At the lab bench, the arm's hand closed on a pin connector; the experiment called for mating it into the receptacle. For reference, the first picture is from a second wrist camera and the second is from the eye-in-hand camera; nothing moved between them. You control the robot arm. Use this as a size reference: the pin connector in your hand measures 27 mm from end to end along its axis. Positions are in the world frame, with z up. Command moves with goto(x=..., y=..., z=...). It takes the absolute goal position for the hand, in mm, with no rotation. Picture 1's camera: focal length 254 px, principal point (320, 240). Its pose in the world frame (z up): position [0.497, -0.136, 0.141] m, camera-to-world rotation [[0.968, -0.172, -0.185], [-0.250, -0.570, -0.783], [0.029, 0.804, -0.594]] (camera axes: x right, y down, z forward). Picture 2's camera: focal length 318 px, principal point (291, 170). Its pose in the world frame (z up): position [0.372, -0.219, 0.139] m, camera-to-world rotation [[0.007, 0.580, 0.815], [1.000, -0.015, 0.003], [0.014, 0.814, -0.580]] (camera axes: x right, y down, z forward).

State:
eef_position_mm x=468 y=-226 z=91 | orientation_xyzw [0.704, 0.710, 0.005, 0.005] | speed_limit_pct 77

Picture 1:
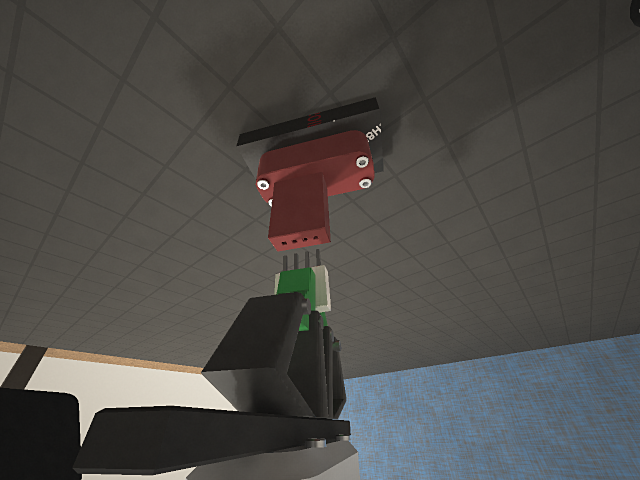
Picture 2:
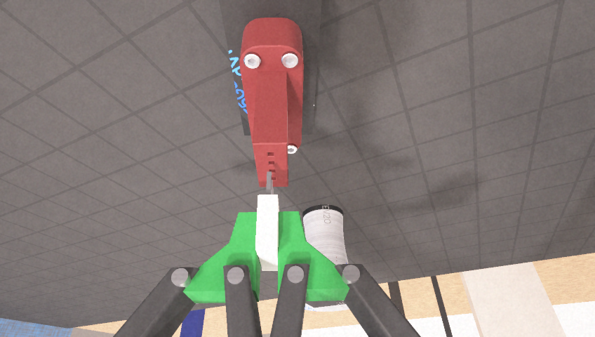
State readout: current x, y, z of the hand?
x=468 y=-226 z=91

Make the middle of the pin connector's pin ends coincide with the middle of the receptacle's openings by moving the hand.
goto(x=467, y=-226, z=84)
